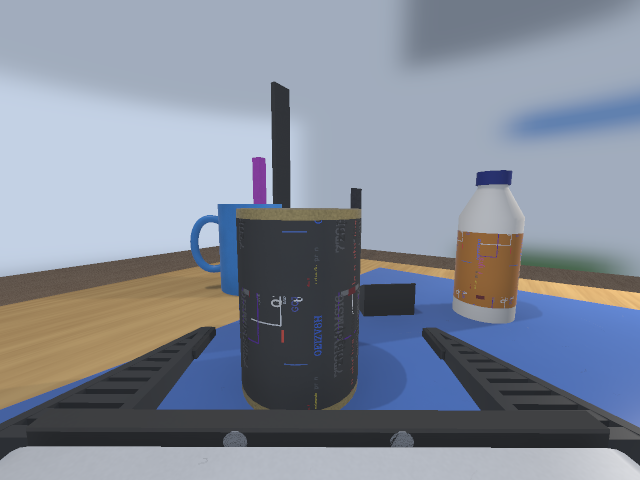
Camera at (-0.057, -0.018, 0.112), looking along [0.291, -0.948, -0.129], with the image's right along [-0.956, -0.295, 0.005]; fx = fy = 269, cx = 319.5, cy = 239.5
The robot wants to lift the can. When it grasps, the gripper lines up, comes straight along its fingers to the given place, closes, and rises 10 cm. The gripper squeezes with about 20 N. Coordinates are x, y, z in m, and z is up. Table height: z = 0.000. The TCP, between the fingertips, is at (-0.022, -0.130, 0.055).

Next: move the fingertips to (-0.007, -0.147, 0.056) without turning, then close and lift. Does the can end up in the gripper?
No.

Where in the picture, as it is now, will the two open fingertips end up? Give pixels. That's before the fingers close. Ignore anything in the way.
(212, 310) and (389, 311)

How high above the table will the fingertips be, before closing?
0.056 m

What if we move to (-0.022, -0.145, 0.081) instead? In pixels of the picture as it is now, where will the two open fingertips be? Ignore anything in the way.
(234, 268) and (422, 269)

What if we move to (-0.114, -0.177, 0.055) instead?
(424, 316) and (604, 316)

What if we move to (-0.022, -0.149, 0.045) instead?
(241, 331) and (418, 332)

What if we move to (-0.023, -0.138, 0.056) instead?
(228, 320) and (422, 321)
